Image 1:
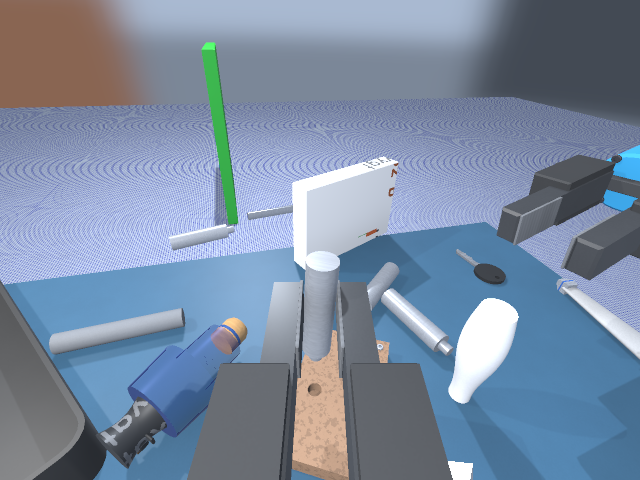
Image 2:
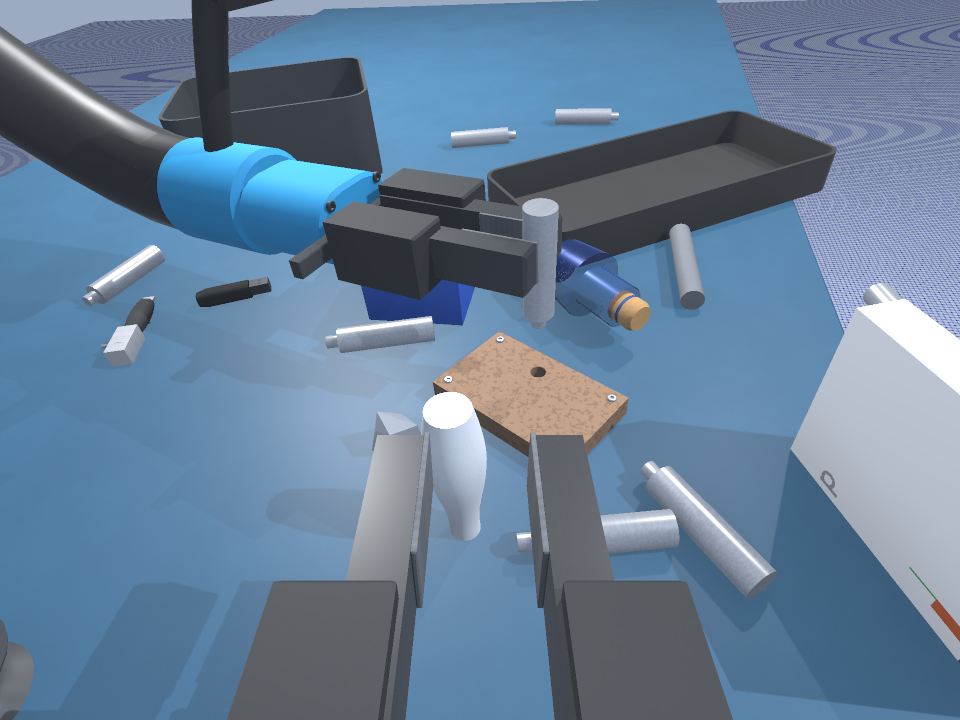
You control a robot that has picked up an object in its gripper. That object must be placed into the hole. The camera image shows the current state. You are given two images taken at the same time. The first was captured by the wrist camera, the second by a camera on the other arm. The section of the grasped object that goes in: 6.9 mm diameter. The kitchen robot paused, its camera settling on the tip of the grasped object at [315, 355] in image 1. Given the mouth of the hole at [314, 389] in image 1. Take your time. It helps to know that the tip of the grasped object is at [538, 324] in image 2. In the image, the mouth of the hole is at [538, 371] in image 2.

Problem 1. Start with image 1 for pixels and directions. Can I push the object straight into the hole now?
Yes. It's lined up and straight, so push it straight in.

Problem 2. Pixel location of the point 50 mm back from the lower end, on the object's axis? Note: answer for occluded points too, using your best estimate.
[321, 278]

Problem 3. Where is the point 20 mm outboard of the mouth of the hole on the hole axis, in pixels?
[315, 367]

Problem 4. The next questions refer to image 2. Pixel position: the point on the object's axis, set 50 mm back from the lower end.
[540, 227]

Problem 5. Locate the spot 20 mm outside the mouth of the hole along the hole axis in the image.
[538, 340]

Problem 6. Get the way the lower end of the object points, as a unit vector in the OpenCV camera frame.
[0.06, 0.72, 0.69]

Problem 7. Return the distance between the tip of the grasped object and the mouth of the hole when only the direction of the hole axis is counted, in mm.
29.5 mm

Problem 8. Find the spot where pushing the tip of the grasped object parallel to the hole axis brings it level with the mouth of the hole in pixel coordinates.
[538, 371]

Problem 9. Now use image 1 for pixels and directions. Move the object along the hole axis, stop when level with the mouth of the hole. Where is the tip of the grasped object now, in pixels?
[314, 389]
